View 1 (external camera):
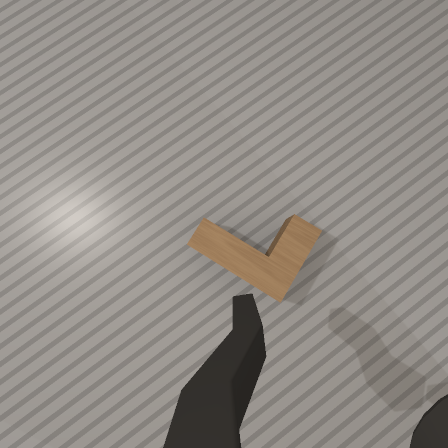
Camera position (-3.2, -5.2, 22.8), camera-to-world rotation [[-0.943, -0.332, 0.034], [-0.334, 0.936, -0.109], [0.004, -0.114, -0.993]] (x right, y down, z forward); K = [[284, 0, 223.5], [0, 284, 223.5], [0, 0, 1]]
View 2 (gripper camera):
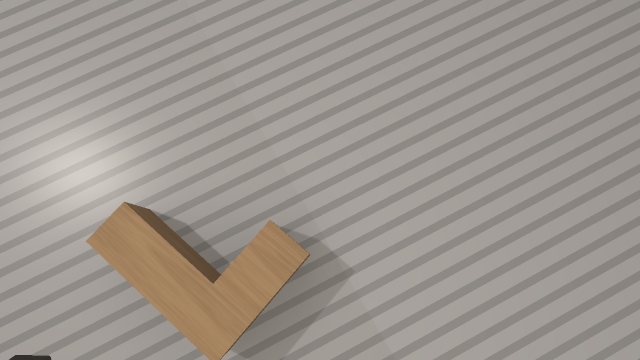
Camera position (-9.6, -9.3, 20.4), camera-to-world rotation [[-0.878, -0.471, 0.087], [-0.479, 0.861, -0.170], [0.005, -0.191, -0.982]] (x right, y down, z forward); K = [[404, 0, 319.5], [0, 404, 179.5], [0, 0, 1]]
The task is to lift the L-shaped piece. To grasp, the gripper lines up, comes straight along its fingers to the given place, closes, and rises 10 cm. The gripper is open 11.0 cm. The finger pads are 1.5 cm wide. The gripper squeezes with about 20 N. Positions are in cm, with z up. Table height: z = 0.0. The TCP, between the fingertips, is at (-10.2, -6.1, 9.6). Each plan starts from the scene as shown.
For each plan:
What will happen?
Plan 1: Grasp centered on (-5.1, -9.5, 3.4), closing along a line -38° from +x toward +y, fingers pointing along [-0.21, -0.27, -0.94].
The fingers miss it, and close on air.
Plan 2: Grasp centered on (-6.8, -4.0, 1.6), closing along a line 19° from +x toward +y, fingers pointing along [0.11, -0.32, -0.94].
It slips out as the fingers close.
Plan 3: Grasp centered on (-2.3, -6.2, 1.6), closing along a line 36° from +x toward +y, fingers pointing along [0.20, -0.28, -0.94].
A finger hits the L-shaped piece on the way in.
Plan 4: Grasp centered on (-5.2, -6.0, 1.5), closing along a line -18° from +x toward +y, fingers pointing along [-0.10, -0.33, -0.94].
It's held firmly, and lifts cleanly.
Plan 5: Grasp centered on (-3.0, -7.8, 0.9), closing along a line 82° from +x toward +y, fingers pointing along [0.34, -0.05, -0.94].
It's held firmly, and lifts cleanly.
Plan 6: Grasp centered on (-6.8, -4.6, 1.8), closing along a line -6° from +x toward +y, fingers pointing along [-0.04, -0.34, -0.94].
A finger hits the L-shaped piece on the way in.
